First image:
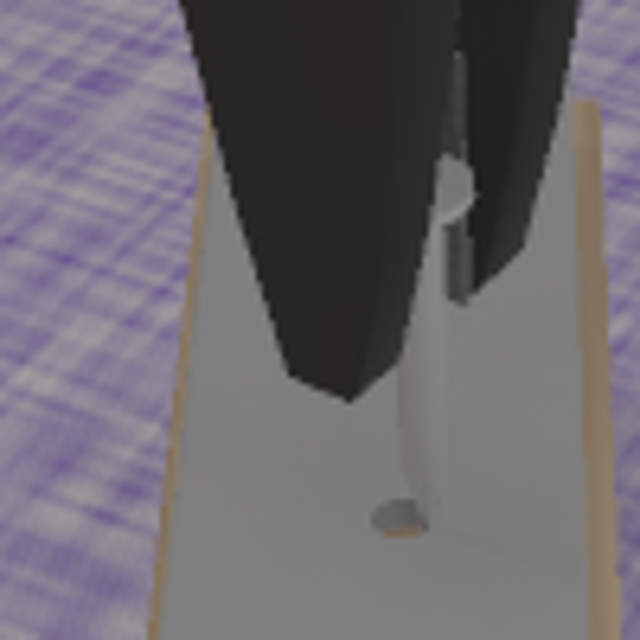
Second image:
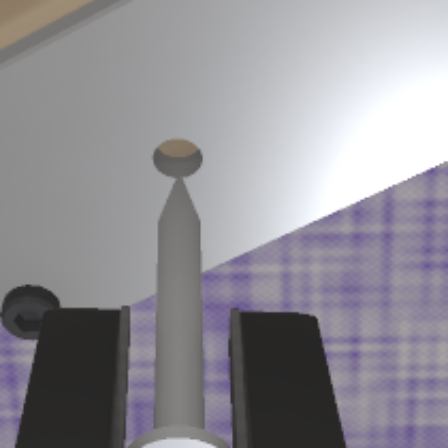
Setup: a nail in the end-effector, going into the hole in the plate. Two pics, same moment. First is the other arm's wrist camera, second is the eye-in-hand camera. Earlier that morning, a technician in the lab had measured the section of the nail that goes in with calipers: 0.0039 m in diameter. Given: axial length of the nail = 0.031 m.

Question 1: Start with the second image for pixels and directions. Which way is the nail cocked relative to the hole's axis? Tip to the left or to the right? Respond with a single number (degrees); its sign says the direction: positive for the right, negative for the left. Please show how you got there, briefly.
Tip at (179, 178)
20 mm back along its center line: (179, 352)
If it were straight, that would be at (175, 353)
The difference has a component of 4.1 px to the right
At about 12.26 px/mm, that's 4.1 / 12.26 = 0.3 mm
Its tail end leans asin(0.3 / 20) = 1° that way, so its tip points to the left
So: -1
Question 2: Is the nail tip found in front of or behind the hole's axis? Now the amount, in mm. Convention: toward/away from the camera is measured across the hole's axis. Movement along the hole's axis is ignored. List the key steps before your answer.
The second image: tip at (179, 178), hole at (177, 158)
The first image: tip at (429, 525), hole at (402, 518)
Let g be the gap along the axis, d the offset away from the second image's camera, and s the offset to the right in the second image
s ≈ 0.2 mm
In the second image it looks 1.8 mm out along the axis: 0.66 g + 0.75 d = 1.8
In the first image it looks -0.7 mm out along the axis: 0.77 g - 0.39 d + 0.51 s = -0.7
Solving: g = 0.1 mm, d = 2.3 mm
So: 2.3 mm behind
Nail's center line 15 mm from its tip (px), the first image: (421, 367)
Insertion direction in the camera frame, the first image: [0.01, 0.73, 0.68]
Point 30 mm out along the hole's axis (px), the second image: (170, 444)
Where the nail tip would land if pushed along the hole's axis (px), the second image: (179, 177)
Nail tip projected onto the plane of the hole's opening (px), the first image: (429, 527)
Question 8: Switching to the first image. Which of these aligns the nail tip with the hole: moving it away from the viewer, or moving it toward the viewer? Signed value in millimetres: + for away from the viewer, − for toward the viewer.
1.2
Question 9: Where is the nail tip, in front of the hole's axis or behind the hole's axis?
In front
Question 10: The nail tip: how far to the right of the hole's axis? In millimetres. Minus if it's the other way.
2.0
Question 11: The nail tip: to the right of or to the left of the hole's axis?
Right
